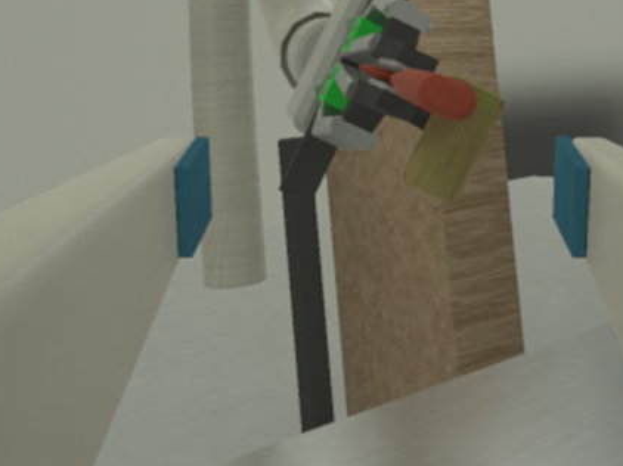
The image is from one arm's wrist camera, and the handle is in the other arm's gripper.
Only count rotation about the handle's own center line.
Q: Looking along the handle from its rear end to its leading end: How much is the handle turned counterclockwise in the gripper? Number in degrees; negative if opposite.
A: -6
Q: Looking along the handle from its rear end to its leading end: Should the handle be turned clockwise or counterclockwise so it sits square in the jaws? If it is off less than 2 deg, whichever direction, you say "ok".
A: counterclockwise
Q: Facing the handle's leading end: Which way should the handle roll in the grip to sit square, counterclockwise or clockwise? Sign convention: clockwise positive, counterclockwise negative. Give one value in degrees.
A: +6
